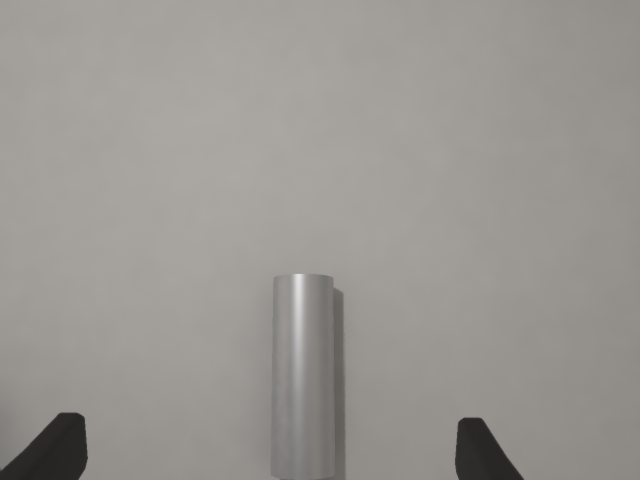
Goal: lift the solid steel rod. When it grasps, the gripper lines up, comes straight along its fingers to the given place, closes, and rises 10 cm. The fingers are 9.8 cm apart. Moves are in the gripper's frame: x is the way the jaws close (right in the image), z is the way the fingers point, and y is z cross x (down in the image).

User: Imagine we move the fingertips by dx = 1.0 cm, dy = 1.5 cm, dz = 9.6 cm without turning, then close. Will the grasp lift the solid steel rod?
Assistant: Yes
